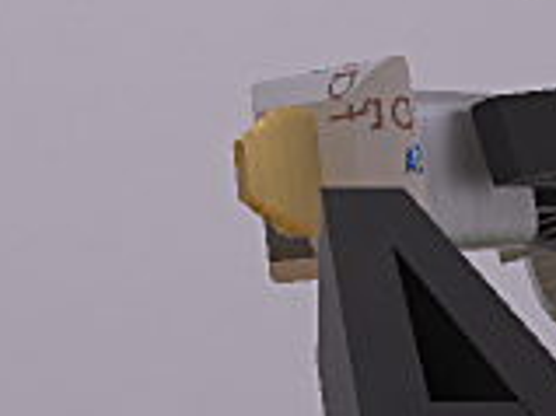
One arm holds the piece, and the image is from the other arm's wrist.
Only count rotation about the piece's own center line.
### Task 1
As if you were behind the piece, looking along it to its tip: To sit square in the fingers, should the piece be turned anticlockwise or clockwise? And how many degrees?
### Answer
Clockwise, 11 degrees
